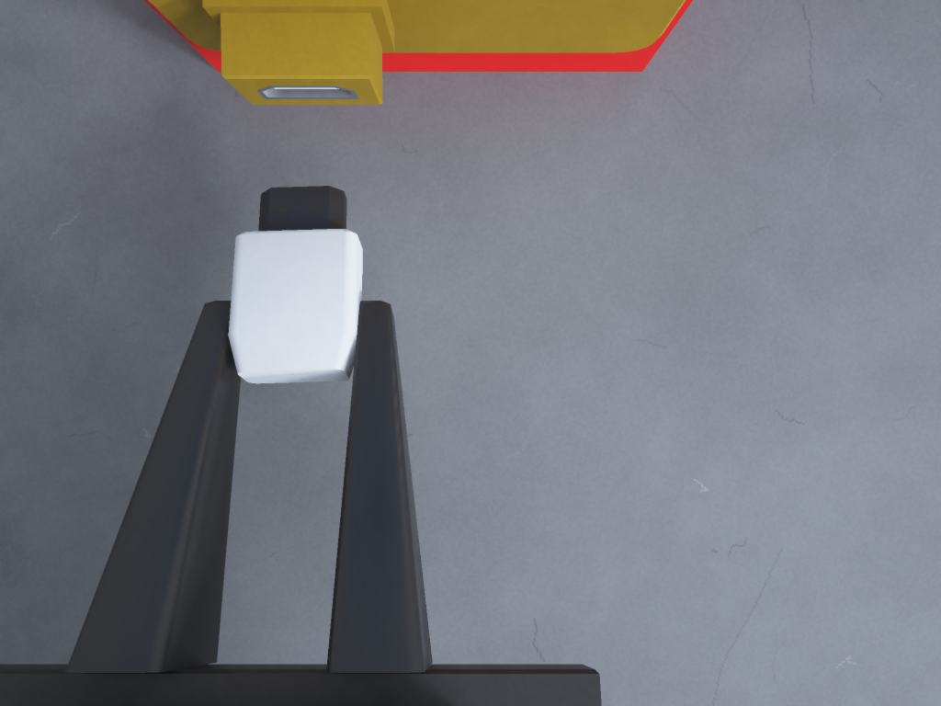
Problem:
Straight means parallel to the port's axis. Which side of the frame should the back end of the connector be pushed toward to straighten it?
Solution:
Right
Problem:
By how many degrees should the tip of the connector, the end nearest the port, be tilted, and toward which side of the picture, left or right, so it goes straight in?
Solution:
3° to the left
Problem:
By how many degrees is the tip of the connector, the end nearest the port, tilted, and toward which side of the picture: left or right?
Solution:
3° to the right
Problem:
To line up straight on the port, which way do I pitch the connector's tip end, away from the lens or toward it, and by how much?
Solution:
Toward the lens, 20°
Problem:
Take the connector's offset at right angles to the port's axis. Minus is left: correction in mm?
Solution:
0.9 mm
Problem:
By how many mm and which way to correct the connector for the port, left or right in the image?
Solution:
0.9 mm right
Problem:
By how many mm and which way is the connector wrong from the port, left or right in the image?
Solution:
0.9 mm left
